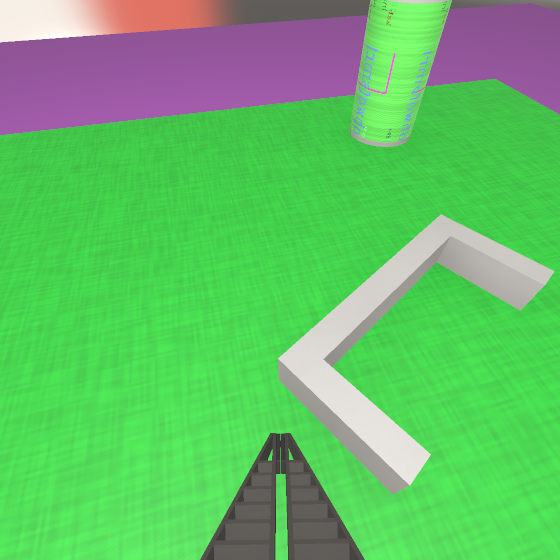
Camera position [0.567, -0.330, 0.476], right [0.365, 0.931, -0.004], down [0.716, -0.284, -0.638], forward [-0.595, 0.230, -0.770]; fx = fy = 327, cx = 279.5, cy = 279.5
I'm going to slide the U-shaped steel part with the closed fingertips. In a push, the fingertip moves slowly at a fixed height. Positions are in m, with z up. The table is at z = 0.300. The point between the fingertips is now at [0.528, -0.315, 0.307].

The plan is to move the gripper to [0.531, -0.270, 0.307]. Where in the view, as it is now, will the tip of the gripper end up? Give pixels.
[365, 409]

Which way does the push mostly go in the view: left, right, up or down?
right

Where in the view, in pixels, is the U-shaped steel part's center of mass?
[401, 309]

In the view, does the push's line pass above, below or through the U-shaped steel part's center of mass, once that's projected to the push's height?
Below it

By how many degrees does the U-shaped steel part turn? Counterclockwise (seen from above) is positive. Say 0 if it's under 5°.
8

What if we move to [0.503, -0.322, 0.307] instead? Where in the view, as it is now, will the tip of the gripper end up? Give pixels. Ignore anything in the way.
[249, 395]
